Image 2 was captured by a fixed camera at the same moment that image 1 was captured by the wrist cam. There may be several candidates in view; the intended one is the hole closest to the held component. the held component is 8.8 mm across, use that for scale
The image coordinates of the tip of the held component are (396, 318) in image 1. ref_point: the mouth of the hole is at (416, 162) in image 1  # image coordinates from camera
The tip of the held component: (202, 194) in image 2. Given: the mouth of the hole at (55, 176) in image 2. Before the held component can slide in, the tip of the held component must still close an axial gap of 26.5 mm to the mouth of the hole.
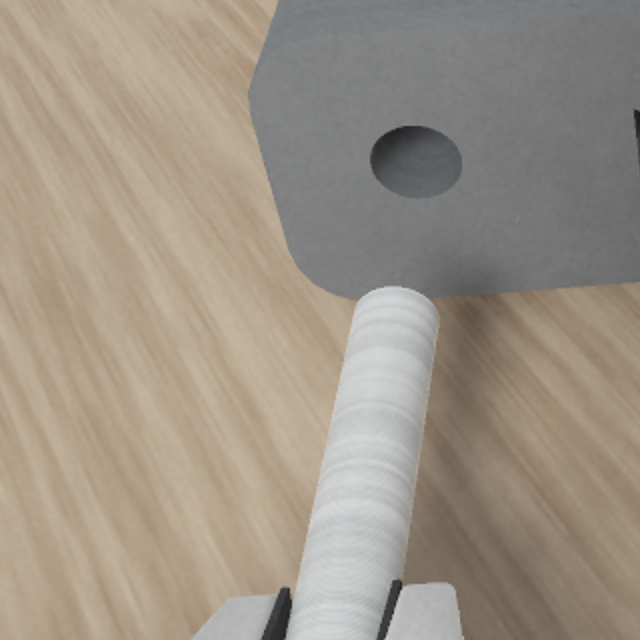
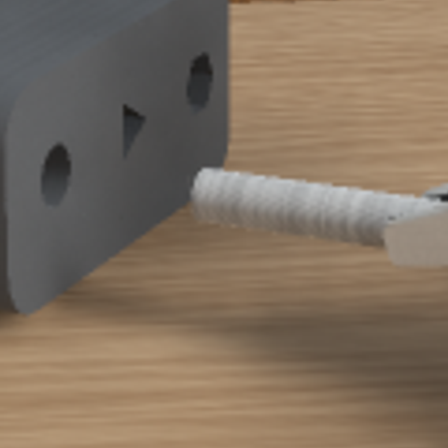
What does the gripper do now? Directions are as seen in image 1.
It's lined up and straight, so guide it straight in.
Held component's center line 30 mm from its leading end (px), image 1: (354, 557)
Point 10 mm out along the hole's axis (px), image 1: (407, 216)
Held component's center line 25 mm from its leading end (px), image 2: (345, 215)
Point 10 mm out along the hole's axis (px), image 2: (109, 183)
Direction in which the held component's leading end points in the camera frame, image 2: [-0.89, -0.14, 0.44]
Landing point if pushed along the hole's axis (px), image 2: (57, 174)
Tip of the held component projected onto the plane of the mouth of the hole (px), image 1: (422, 162)

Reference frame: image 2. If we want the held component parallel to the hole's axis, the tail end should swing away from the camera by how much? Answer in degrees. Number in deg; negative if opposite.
0
